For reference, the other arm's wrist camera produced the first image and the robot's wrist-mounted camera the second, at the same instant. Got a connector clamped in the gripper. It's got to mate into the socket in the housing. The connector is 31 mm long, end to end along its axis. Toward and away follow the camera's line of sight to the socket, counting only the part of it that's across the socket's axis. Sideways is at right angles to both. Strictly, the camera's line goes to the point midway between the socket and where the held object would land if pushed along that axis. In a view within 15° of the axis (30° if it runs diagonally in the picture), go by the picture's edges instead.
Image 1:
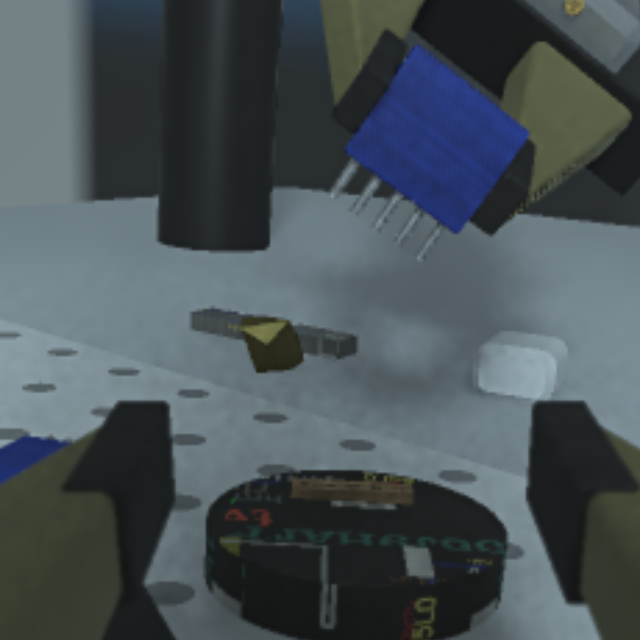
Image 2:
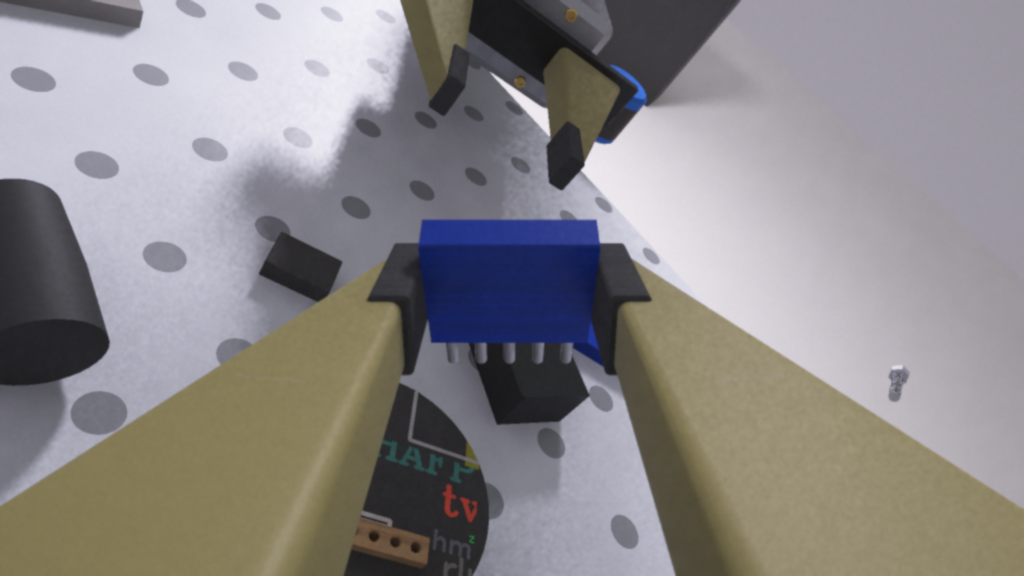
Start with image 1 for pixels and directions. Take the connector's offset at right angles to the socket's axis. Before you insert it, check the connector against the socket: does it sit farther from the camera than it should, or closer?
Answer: Closer

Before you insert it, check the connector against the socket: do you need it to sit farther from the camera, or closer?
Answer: Farther

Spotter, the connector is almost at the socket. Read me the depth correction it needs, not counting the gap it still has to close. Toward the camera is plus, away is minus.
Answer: -11 mm

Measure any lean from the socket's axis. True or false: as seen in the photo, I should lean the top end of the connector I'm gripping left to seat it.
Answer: True

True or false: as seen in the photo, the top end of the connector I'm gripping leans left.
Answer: False

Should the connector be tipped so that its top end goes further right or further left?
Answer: left

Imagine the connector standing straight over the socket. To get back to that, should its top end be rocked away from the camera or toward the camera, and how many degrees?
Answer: Toward the camera, 5 degrees.

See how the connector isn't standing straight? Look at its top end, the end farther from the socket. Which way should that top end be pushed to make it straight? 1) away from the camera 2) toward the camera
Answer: 2

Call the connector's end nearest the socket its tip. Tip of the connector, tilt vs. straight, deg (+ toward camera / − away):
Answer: 5°

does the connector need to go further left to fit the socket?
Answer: yes
